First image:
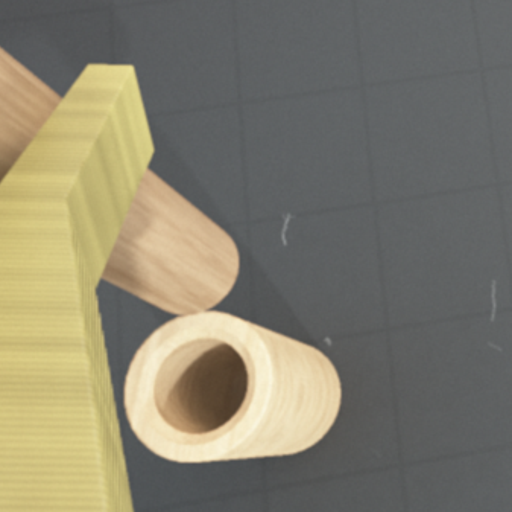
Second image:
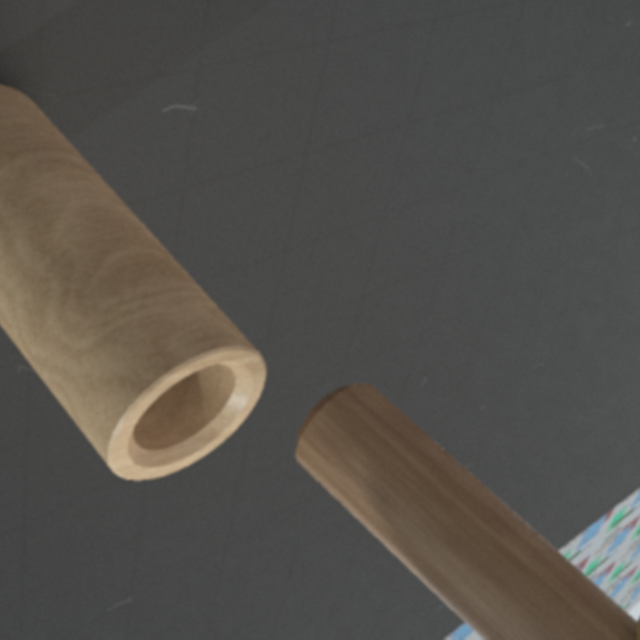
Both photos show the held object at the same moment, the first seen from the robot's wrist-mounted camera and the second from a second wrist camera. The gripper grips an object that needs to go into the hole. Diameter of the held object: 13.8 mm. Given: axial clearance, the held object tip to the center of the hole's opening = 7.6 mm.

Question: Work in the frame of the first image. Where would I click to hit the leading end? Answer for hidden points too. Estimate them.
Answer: (195, 270)

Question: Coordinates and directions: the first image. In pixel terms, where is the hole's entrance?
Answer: (198, 384)

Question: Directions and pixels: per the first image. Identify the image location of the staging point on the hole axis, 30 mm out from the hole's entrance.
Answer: (127, 374)

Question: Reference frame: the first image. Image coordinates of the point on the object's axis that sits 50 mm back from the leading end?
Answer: (43, 171)

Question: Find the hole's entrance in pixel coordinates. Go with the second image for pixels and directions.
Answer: (192, 415)

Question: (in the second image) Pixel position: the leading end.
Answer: (327, 415)

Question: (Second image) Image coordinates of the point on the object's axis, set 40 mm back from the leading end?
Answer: (540, 612)

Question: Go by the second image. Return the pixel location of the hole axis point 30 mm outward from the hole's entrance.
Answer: (333, 584)

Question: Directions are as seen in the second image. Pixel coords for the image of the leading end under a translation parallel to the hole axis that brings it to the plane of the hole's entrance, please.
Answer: (294, 379)

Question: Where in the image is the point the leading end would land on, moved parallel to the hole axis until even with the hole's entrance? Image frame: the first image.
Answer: (210, 277)

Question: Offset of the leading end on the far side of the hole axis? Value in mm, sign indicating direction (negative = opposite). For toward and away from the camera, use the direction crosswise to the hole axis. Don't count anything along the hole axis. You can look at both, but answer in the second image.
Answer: 10.2

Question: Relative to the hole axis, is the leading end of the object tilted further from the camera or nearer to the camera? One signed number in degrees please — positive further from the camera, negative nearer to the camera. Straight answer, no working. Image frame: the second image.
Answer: -1

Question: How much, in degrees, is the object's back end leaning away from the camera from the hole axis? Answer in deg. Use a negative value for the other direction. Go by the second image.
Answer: 1

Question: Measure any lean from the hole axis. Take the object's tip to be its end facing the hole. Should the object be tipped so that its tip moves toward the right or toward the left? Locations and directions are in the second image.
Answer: Its tip should move toward the right.

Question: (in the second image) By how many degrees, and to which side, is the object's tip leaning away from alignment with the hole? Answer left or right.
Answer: 4 degrees, left

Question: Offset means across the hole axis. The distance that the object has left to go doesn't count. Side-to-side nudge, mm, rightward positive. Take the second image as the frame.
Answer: -12.5 mm
